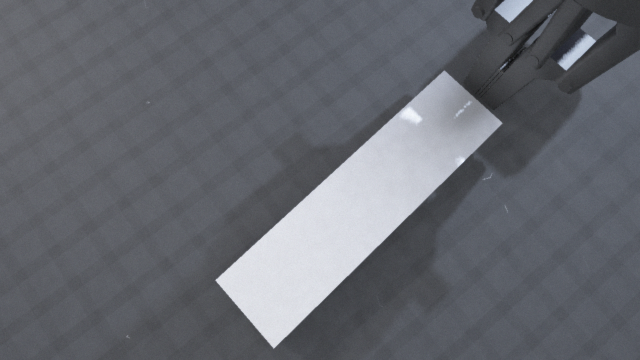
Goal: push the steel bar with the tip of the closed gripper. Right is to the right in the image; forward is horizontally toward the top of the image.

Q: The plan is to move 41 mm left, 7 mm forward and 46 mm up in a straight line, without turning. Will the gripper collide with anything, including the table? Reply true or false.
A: false
